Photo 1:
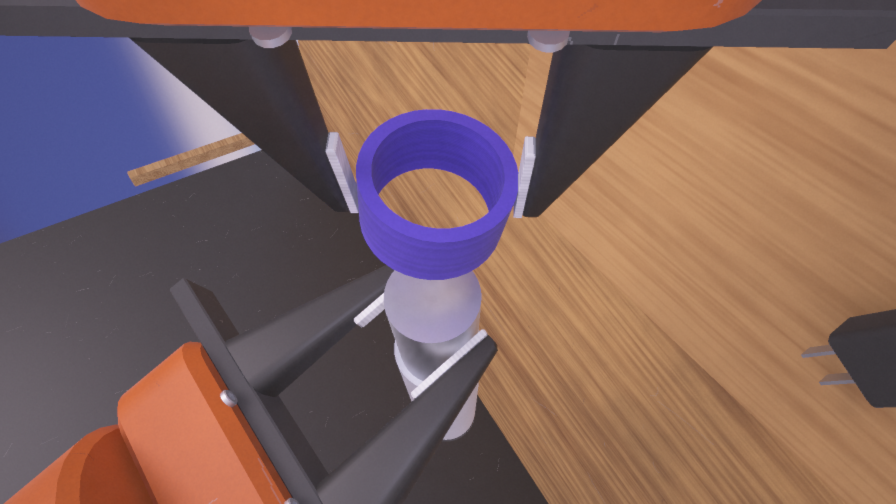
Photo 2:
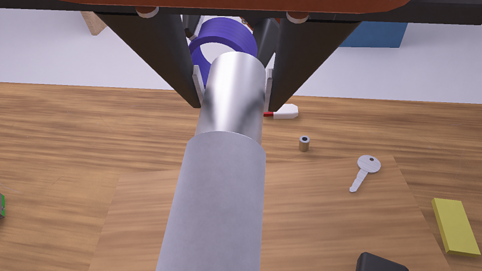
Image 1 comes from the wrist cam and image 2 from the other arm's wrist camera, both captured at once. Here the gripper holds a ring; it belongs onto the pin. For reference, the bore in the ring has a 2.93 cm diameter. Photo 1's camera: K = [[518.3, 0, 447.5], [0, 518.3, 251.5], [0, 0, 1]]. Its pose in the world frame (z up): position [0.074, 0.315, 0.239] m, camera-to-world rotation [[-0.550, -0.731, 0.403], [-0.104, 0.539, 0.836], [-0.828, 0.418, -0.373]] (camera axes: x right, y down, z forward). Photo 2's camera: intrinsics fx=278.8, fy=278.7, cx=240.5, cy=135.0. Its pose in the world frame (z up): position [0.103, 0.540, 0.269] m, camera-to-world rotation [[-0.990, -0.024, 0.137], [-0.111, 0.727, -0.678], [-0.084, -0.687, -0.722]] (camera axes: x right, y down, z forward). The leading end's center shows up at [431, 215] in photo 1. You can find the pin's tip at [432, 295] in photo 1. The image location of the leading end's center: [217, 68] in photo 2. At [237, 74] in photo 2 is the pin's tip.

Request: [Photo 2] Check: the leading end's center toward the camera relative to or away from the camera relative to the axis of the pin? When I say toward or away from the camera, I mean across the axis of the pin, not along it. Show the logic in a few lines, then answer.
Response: Photo 2: leading end at [217, 68], pin at [237, 74]
Photo 1: leading end at [431, 215], pin at [432, 295]
Let g be the gap along the axis, d the offset away from photo 2's camera, and s the offset to the right in photo 2
s ≈ -10.0 mm
In photo 2 it looks 1.5 mm out along the axis: 0.69 g - 0.72 d - 0.04 s = 1.5
In photo 1 it looks 19.8 mm out along the axis: 0.4 g + 0.61 d - 0.68 s = 19.8
Solving: g = 14.2 mm, d = 12.0 mm
Final answer: away
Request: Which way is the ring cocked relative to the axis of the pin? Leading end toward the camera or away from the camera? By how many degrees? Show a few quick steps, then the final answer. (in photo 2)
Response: Leading end at [217, 68]
10 mm back along its center line: [222, 57]
If it were straight, that would be at [220, 55]
The difference has a component of 1.2 px away from the camera
At about 1.47 px/mm, that's 1.2 / 1.47 = 0.8 mm
Its tail end leans asin(0.8 / 10) = 5° that way, so its leading end points toward the camera
Final answer: toward, 5 degrees
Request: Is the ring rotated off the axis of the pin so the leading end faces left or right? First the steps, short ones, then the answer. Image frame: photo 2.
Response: Leading end at [217, 68]
10 mm back along its center line: [222, 57]
If it were straight, that would be at [220, 55]
The difference has a component of 1.8 px right
At about 1.88 px/mm, that's 1.8 / 1.88 = 1.0 mm
Its tail end leans asin(1.0 / 10) = 6° that way, so its leading end points left
Final answer: left
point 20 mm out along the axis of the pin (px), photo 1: [428, 260]
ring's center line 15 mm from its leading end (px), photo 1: [437, 180]
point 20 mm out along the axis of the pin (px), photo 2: [242, 46]
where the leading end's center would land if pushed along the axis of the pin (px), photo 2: [213, 88]
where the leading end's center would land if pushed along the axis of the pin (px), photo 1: [434, 243]
